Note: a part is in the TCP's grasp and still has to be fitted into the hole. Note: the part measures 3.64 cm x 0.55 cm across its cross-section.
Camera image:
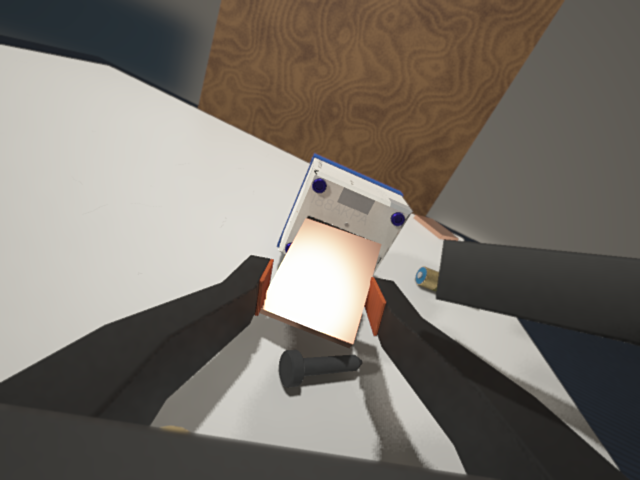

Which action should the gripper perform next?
Tilt the part's rear end 22 degrees right and 22 degrees to the near side, pivoting on its leading end. Turn it 13 degrees clockwise, as seen from its rear end. Move the part 1 mm left and 4 mm to the far side. Then guide it straight in.

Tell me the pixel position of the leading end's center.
[342, 234]

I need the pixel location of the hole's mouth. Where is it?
[341, 235]

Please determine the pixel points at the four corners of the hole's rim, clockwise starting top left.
[308, 215], [377, 243], [371, 253], [303, 226]

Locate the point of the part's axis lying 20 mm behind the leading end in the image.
[328, 268]

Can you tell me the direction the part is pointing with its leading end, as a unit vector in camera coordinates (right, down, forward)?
[0.34, -0.73, 0.59]

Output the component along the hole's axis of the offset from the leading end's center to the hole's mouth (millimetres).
7

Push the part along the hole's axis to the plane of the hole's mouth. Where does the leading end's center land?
[341, 228]

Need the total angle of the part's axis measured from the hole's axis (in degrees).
30
